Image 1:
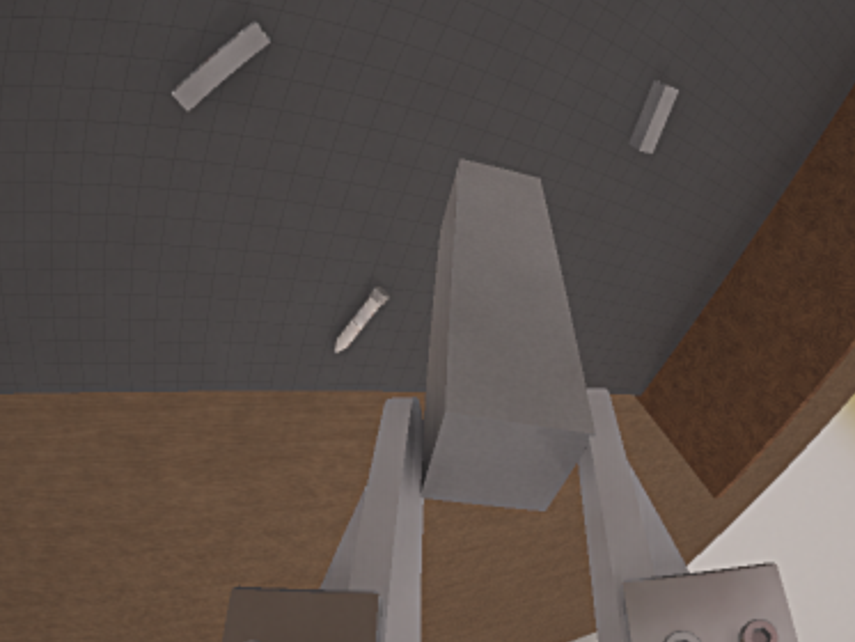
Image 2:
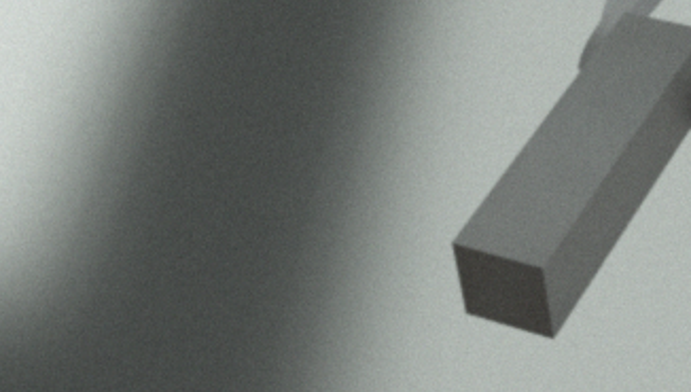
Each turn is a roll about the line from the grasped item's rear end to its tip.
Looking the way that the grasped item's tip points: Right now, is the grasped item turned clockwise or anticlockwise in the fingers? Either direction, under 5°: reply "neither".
clockwise
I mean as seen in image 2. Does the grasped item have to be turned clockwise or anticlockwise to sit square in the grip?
clockwise
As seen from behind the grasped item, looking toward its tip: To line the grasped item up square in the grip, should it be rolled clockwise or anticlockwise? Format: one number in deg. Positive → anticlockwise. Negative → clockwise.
19
